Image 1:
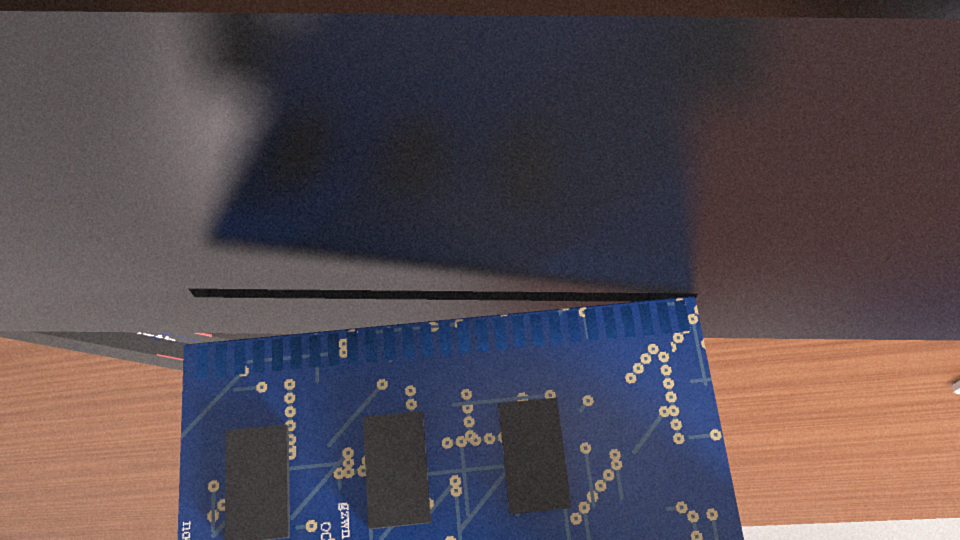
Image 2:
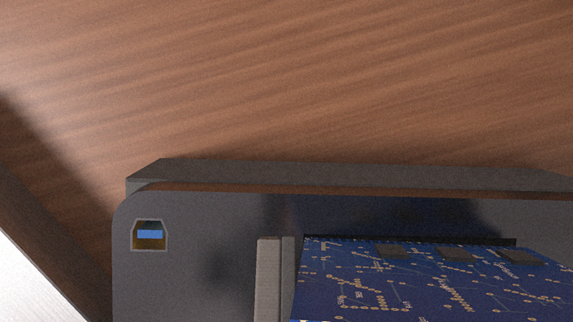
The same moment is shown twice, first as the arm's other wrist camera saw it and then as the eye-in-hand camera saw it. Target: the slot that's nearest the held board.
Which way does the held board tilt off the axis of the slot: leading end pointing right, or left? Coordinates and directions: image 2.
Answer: Right
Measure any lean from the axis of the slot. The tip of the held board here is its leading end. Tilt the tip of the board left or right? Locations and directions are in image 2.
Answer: Left
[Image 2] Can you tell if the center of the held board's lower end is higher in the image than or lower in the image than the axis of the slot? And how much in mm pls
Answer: Lower, 0.3 mm
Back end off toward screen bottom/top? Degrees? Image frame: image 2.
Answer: Toward screen top, 6°
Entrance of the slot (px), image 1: [443, 295]
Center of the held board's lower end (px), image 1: [442, 321]
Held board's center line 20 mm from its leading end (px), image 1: [458, 509]
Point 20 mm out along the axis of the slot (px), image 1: [436, 474]
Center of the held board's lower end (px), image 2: [414, 245]
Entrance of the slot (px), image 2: [411, 240]
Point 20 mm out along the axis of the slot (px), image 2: [436, 266]
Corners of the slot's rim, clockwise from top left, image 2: [303, 233], [516, 238], [515, 246], [303, 242]
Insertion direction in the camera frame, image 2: [-0.05, -0.13, 0.99]
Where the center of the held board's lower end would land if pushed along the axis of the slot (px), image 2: [410, 241]
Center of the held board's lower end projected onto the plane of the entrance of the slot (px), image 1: [443, 294]
